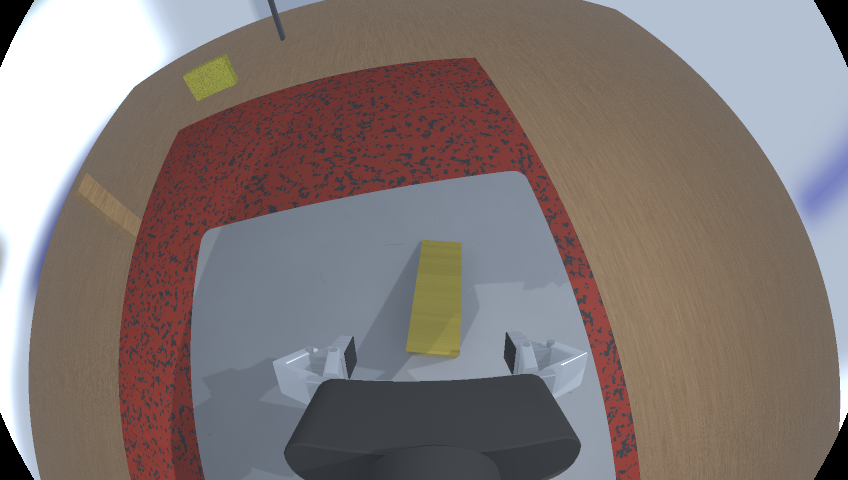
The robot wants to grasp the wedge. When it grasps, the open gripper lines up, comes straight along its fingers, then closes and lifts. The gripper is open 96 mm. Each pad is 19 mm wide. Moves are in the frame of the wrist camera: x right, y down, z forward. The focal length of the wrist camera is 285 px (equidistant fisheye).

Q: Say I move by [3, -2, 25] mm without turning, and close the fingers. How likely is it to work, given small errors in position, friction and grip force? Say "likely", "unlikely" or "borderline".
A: borderline

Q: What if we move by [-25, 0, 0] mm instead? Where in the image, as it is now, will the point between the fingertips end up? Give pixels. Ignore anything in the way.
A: [391, 349]
